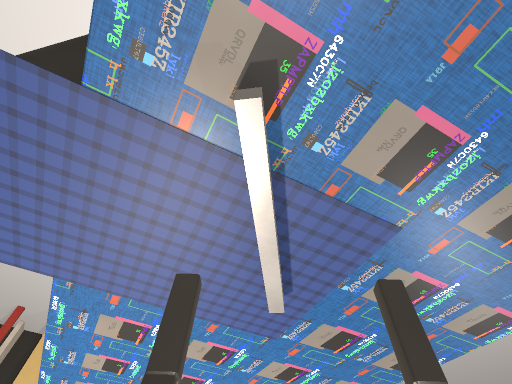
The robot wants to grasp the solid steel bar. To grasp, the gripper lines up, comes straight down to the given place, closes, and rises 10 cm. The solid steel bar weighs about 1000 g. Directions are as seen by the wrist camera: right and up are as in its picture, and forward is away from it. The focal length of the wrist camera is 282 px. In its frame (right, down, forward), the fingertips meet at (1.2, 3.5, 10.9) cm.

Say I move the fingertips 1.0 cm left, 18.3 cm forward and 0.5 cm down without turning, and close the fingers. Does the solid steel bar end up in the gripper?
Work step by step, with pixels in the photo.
Open fingertips: (225, 229) and (290, 231)
Their height above the table: 1.3 cm
Way in: clear.
The fingers overlap it by 1.1 cm from their tips.
Width at the pads: 1.9 cm
Once gripped, the pads press on it about 5° from head-on.
Weight: about 1000 g
Center of mass: (266, 228), 0.2 cm horizontally from the middle of where it's gripped
The pads can hold that.
Answer: Yes.

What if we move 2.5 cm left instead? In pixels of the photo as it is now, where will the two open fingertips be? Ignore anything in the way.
(138, 279) and (310, 284)

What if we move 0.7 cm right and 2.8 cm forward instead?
(226, 261) and (364, 265)

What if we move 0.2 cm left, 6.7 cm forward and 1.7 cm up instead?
(218, 219) and (326, 221)
